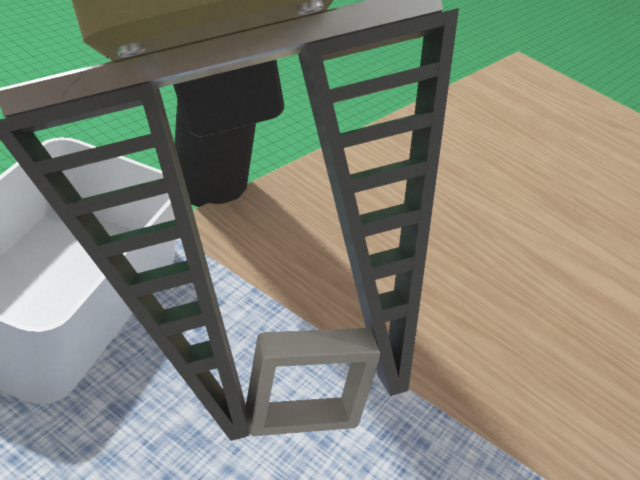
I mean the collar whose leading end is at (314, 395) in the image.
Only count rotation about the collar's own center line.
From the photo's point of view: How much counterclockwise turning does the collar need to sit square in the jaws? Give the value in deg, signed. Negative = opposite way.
18
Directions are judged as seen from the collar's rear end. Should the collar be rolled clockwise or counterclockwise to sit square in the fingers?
clockwise
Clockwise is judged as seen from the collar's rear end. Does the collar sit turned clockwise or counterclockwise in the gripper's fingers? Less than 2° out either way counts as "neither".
counterclockwise
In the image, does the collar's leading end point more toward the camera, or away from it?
toward
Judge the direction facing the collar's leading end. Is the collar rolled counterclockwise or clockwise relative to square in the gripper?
clockwise
